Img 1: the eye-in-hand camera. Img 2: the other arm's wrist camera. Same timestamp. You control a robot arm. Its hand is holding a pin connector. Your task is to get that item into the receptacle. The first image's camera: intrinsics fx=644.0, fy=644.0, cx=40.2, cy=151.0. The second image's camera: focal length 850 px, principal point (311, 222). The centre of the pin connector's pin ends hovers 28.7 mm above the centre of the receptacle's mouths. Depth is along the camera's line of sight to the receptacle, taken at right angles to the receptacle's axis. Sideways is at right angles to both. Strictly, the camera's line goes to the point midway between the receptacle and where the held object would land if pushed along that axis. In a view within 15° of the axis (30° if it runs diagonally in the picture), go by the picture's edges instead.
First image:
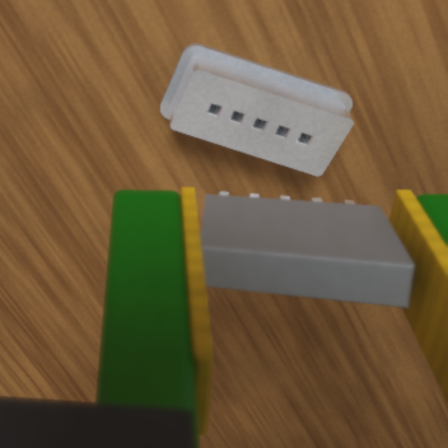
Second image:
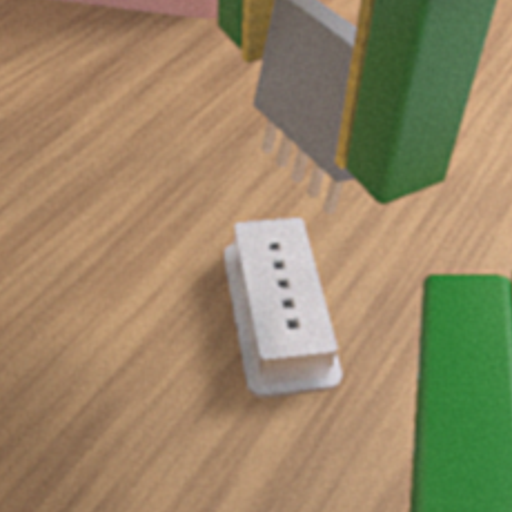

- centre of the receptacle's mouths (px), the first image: (259, 124)
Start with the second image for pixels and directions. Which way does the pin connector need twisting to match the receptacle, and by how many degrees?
Clockwise, 20°
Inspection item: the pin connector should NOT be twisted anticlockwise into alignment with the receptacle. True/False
True
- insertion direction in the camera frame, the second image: [-0.10, 0.69, 0.72]
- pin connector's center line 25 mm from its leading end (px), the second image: (329, 48)
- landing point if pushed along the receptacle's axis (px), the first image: (259, 124)
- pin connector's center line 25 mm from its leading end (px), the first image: (297, 262)
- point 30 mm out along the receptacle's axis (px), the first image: (285, 204)
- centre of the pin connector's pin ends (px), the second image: (296, 179)
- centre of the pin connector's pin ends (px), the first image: (284, 199)
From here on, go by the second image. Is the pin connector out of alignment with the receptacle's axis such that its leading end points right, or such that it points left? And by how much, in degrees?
left, 6 deg
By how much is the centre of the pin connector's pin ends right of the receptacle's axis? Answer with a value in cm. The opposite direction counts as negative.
0.00
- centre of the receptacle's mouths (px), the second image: (283, 283)
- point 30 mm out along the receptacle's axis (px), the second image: (296, 174)
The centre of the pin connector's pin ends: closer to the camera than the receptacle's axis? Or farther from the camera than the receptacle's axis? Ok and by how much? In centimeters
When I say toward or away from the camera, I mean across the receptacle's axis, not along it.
0.00 cm
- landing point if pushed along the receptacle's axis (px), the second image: (283, 283)
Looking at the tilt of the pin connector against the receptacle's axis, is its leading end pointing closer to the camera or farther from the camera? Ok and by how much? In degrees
closer, 14 deg
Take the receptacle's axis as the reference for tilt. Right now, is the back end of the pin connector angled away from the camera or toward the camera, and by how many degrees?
Away from the camera, 14 degrees
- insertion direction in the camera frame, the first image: [0.14, -0.49, 0.86]
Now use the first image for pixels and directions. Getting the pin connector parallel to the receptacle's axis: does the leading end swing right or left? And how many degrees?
left, 2 deg
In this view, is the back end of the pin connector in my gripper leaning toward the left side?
Yes
